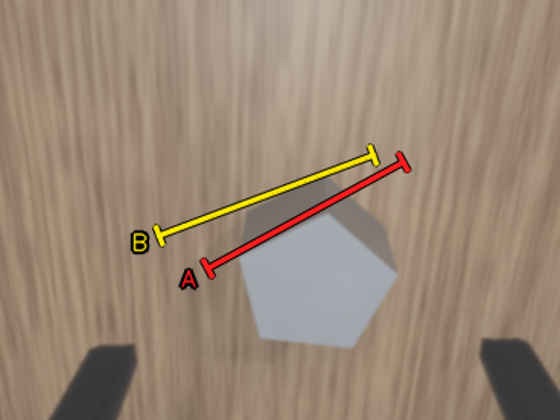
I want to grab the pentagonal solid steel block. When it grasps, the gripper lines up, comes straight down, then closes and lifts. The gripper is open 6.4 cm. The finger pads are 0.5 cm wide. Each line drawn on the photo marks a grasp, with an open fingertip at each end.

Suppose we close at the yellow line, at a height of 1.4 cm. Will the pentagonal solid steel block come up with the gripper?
No.
